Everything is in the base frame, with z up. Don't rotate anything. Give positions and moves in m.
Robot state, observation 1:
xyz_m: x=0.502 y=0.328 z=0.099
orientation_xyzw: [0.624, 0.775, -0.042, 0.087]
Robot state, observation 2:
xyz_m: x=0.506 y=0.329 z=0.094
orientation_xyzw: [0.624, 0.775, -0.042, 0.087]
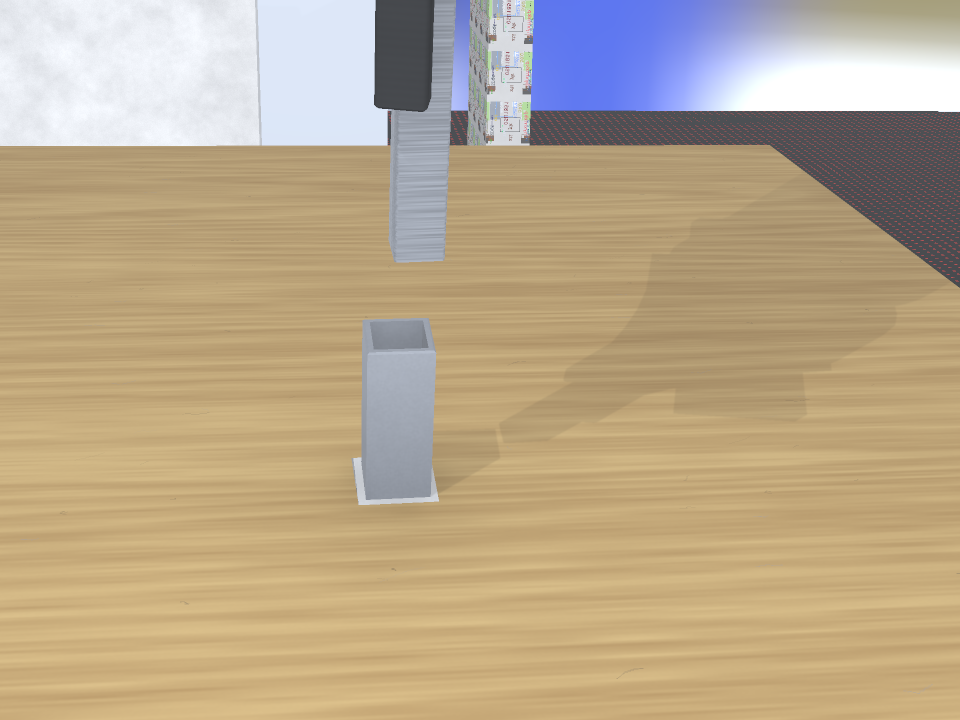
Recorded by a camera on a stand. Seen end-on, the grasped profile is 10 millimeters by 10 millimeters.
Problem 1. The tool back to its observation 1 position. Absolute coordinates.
x=0.502 y=0.328 z=0.099
